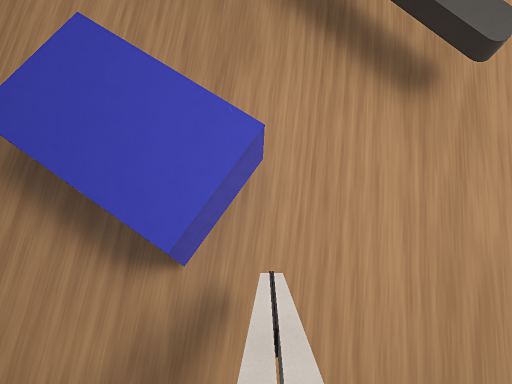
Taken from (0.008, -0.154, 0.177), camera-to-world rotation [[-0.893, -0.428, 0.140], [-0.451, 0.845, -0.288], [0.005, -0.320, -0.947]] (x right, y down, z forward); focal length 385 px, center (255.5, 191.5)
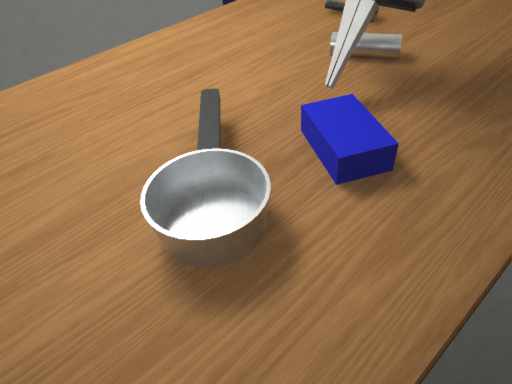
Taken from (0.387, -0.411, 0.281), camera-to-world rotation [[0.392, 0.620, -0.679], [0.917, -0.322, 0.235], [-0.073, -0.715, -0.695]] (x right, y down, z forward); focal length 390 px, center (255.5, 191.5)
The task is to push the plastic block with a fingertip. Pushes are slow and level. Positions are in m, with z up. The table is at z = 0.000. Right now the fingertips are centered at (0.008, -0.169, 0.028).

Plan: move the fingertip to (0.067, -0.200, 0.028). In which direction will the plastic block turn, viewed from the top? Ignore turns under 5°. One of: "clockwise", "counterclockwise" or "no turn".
counterclockwise

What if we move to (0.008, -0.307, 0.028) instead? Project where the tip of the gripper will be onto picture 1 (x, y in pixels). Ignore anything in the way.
(397, 21)

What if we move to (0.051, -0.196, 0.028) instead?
(207, 176)

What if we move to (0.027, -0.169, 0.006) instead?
(230, 268)
